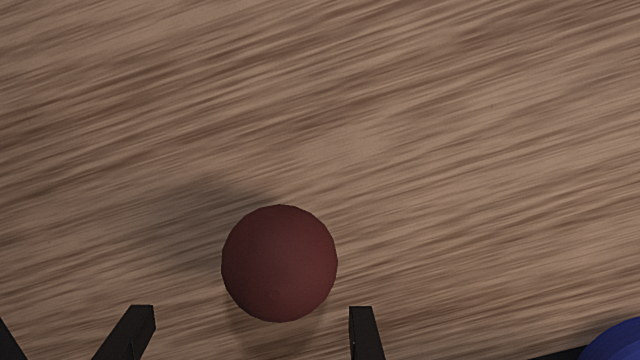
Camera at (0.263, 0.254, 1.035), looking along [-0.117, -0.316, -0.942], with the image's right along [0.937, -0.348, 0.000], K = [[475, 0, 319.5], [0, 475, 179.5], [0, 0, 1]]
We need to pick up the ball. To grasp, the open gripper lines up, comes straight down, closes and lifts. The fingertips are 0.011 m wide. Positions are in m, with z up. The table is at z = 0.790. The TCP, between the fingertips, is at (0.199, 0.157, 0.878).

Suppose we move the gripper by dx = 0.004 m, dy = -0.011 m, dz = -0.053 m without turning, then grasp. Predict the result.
It's held firmly, and lifts cleanly.

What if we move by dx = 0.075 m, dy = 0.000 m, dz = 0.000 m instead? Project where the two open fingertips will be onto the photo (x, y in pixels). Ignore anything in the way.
(333, 257) and (537, 259)

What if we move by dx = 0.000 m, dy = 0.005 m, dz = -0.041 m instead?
(178, 256) and (340, 257)
